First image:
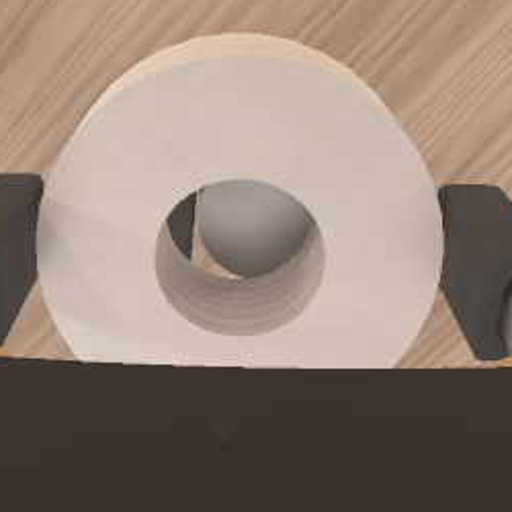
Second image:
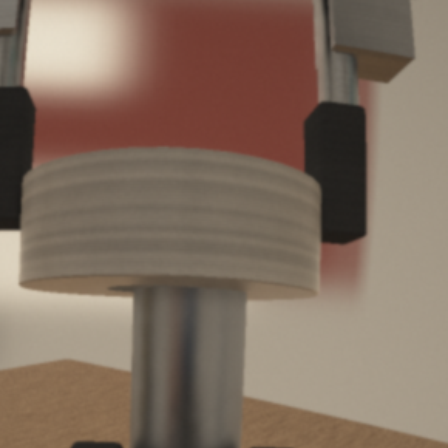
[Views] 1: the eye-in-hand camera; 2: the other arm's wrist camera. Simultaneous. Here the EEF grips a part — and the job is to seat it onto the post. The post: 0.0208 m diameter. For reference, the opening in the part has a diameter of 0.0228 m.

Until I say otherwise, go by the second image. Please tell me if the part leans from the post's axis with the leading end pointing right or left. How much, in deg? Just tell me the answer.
0.0°
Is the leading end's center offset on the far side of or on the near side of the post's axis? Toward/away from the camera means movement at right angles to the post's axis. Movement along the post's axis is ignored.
Far side
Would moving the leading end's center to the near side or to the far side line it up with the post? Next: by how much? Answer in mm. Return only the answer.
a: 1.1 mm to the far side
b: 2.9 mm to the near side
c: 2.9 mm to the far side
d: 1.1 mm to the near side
d
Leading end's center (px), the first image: (239, 211)
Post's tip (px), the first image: (264, 219)
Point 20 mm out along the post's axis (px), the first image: (268, 272)
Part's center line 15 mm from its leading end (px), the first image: (239, 248)
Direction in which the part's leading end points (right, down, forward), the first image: [0.03, -0.29, 0.96]
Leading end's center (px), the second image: (168, 290)
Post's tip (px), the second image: (190, 291)
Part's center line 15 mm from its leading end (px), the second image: (170, 210)
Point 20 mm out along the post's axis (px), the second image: (193, 185)
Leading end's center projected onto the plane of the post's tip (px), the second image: (168, 291)
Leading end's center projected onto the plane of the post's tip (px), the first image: (239, 210)
